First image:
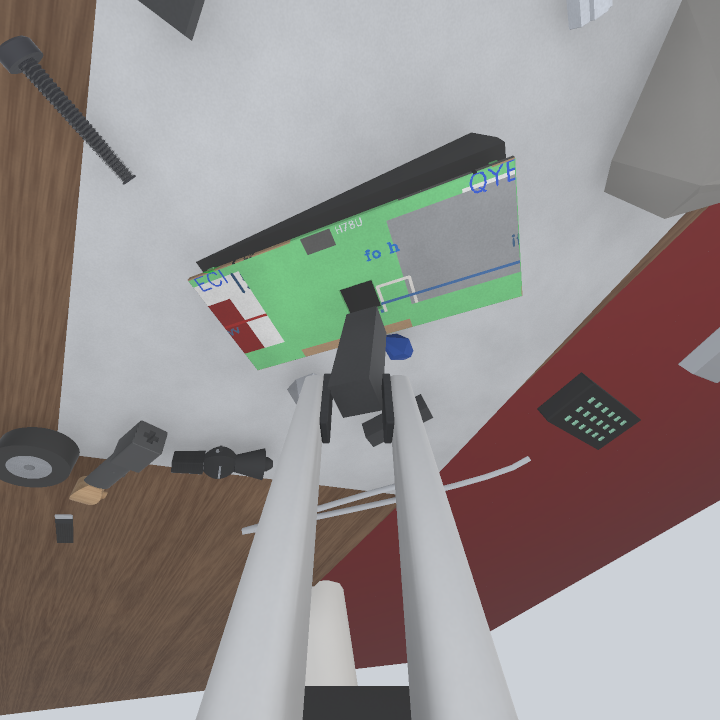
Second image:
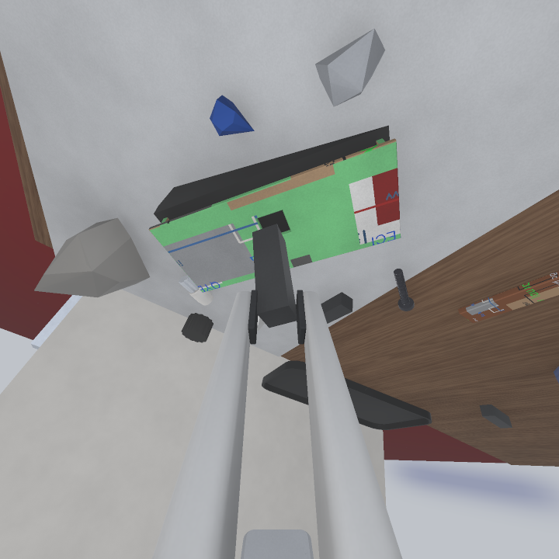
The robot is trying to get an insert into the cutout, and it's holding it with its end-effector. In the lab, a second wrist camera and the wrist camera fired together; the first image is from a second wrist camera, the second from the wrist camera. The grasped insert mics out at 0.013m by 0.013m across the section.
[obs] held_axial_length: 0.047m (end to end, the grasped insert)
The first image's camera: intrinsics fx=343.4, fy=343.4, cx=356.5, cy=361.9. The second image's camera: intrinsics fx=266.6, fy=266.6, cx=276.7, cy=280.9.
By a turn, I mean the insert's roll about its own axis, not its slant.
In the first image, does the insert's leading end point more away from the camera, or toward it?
Away
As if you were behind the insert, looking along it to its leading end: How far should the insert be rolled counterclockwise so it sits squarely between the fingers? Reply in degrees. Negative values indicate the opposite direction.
-20
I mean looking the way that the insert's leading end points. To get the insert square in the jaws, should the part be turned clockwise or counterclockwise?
Clockwise
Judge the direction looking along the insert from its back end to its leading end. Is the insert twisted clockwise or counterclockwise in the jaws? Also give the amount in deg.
Counterclockwise, 20°
